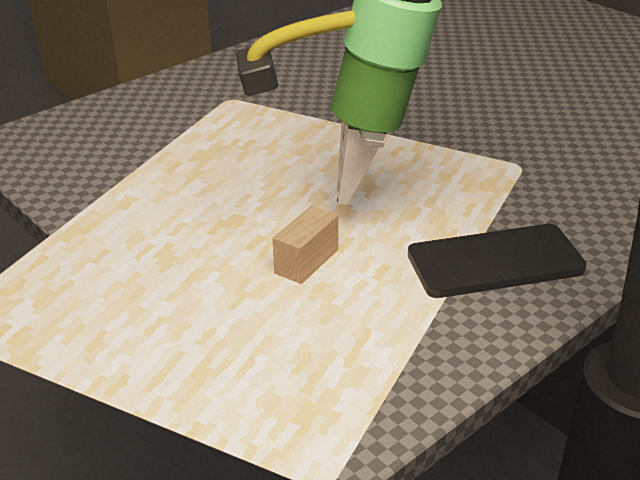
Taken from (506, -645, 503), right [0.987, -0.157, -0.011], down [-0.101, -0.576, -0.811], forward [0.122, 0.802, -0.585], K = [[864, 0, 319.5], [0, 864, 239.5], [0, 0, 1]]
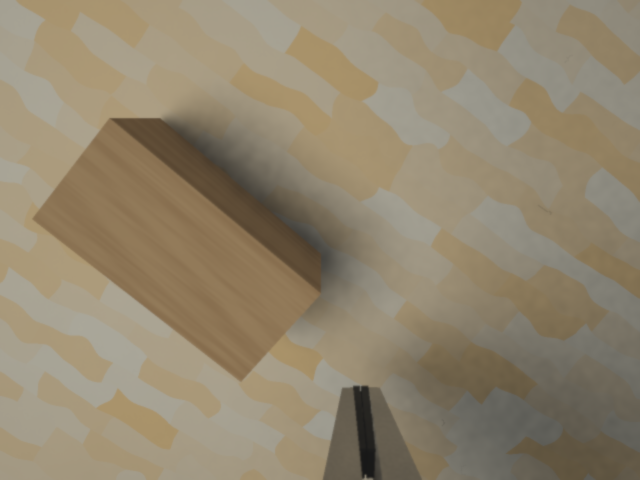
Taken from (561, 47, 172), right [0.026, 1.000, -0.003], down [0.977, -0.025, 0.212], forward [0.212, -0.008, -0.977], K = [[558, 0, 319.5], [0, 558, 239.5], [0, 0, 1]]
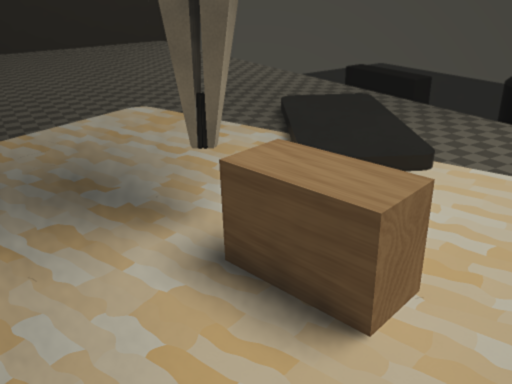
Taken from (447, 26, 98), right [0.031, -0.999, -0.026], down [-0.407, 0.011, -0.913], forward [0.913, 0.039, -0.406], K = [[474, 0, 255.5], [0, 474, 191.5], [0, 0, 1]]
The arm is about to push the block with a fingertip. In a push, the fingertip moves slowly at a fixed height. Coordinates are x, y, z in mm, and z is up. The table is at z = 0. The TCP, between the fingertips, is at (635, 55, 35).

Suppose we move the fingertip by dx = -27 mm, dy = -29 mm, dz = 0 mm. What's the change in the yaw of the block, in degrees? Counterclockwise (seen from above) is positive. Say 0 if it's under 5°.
0

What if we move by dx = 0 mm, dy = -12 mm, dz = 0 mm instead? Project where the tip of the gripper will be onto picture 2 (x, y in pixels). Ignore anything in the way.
(313, 399)

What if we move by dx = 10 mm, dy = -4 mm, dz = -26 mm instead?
(341, 388)

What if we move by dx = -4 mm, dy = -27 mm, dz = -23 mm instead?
(268, 350)
